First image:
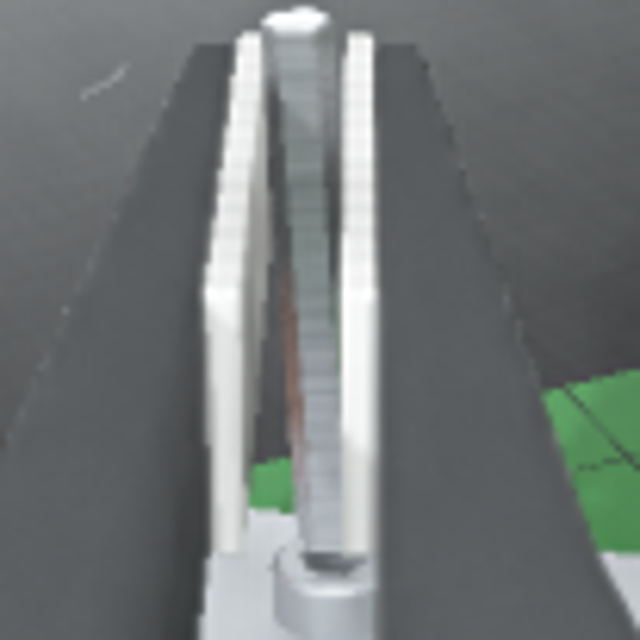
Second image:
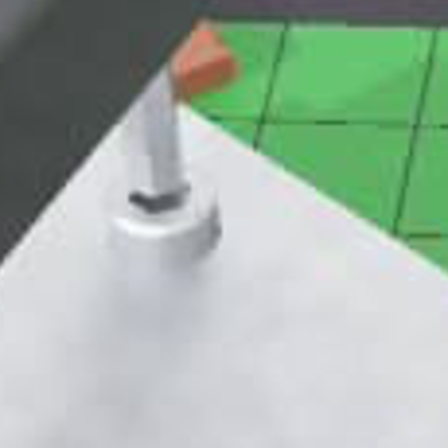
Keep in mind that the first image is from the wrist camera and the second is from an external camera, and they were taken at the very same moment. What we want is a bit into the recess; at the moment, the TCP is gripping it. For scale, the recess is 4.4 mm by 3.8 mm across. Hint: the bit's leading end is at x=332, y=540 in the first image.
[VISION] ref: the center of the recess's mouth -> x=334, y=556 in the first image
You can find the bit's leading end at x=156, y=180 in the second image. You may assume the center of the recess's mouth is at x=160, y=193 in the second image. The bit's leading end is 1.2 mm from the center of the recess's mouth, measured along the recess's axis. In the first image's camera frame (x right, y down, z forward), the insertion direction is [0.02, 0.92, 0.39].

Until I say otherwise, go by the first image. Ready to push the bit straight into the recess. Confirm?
No. Tilt the bit's rear end 2° to the right, pivoting on its leading end. Roll it 15° clockwise, as seen from its rear end. Then slide it straight in.
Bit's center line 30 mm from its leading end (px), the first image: x=298, y=58
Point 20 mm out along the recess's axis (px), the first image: x=327, y=247
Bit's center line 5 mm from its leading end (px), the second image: x=148, y=120
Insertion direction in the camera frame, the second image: [-0.03, 0.79, 0.61]
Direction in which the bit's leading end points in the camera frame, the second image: [0.00, 0.81, 0.58]
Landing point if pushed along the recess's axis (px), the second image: x=158, y=194
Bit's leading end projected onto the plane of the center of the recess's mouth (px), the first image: x=332, y=557
